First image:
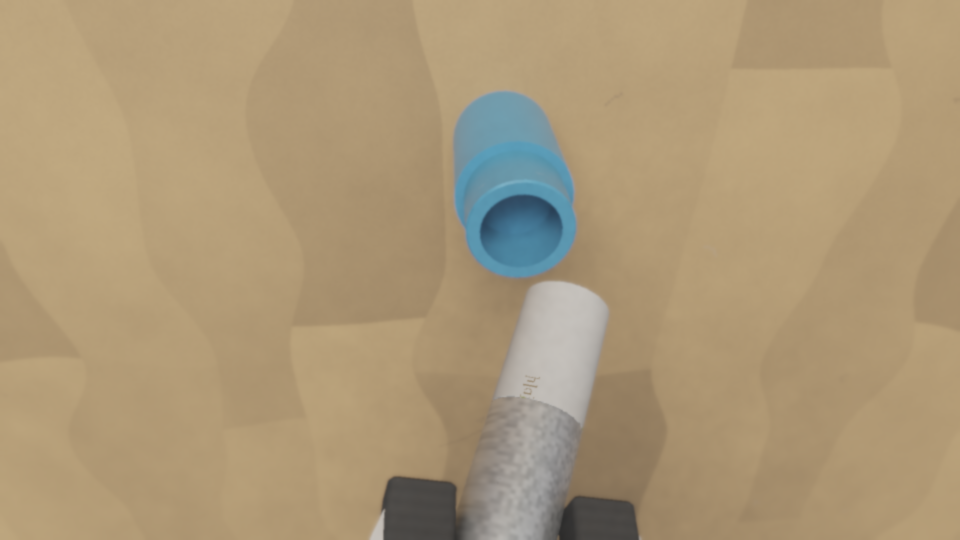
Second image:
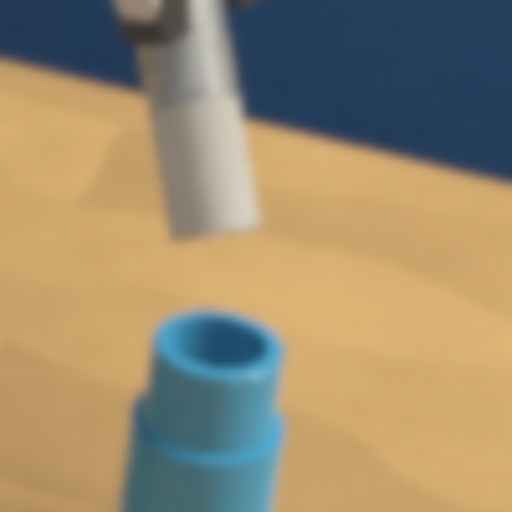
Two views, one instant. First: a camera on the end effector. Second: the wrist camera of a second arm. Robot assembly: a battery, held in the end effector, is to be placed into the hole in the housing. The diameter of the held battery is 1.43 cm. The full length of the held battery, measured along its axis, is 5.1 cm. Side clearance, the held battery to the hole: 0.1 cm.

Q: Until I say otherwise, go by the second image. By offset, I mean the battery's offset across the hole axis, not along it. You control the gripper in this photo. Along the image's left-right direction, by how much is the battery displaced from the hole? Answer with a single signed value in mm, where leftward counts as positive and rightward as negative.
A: +3 mm
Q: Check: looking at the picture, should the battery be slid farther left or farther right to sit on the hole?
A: Farther right
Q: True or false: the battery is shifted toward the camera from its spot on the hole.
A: True
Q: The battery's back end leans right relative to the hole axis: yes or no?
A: no
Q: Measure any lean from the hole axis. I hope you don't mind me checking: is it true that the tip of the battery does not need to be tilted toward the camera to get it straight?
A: Yes
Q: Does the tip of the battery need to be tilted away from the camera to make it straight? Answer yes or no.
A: yes
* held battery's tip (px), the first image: (567, 304)
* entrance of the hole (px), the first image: (521, 232)
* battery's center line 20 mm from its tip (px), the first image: (537, 413)
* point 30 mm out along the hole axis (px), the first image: (540, 326)
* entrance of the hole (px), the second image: (219, 342)
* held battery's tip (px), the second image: (215, 235)
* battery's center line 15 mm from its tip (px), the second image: (199, 141)
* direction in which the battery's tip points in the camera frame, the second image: [0.17, 0.98, -0.03]
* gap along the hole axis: 22 mm
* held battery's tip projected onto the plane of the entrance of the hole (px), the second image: (199, 356)
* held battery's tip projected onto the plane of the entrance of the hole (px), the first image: (549, 239)
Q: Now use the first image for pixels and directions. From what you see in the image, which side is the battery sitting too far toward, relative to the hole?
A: The right
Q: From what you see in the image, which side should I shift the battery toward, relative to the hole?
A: The left
